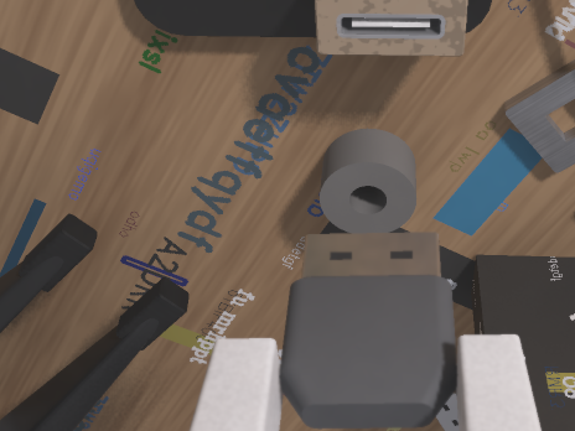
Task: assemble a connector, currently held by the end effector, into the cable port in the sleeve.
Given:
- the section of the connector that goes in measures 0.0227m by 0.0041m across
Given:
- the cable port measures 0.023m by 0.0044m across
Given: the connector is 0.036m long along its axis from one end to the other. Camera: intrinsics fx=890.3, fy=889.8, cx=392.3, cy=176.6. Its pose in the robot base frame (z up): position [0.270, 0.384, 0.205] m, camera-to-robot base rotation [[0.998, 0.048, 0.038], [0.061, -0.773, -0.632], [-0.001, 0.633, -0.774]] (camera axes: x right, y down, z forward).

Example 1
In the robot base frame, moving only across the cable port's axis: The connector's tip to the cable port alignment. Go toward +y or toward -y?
+y
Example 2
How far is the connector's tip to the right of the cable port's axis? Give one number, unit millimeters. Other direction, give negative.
-3
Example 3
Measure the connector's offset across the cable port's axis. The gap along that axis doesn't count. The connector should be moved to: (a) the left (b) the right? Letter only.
b
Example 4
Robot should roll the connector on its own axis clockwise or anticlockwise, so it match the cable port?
clockwise
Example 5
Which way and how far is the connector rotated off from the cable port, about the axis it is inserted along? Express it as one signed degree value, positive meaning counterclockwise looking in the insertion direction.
+2°
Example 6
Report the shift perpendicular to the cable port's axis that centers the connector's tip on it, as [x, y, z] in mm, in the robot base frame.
[2.9, 2.2, 0.0]
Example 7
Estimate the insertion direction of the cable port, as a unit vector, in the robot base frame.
[0.00, 0.00, -1.00]
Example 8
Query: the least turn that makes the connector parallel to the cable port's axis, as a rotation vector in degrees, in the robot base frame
[0, 0, 0]
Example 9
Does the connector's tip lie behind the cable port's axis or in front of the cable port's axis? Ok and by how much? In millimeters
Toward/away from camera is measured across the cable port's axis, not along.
Behind, 2 mm
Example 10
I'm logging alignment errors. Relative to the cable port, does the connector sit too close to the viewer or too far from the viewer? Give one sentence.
It sits too far from the viewer.
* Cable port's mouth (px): [390, 26]
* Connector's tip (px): [372, 240]
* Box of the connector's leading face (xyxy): [305, 230, 438, 250]
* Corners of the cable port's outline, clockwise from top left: [340, 17], [441, 18], [440, 35], [341, 34]
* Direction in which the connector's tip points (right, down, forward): [0.00, -0.63, 0.77]
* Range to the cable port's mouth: 20.9 cm
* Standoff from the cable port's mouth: 70 mm
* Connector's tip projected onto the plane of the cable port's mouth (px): [378, 33]
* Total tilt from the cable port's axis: 0°
